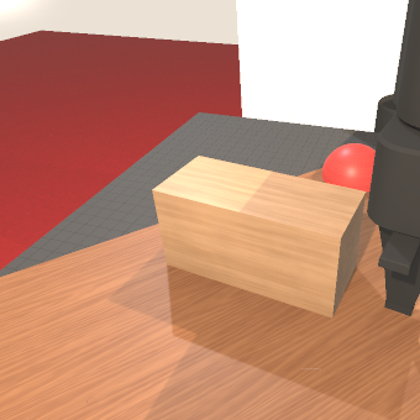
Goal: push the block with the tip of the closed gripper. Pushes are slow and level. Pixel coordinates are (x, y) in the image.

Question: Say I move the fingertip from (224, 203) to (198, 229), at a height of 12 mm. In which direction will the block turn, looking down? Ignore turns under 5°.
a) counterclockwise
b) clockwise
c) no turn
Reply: a
